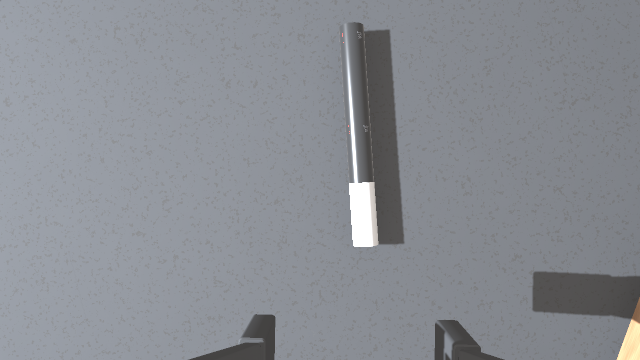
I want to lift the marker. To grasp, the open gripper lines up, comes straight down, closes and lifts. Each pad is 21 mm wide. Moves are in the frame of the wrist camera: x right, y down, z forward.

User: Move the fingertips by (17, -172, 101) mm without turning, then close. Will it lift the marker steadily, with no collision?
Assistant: Yes.

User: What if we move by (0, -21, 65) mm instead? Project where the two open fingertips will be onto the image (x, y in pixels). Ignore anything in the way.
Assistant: (288, 259) and (401, 262)

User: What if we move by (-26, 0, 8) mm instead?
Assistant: (214, 337) and (365, 342)

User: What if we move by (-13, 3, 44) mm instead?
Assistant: (259, 314) and (383, 318)

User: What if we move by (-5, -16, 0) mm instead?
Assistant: (261, 304) and (420, 309)
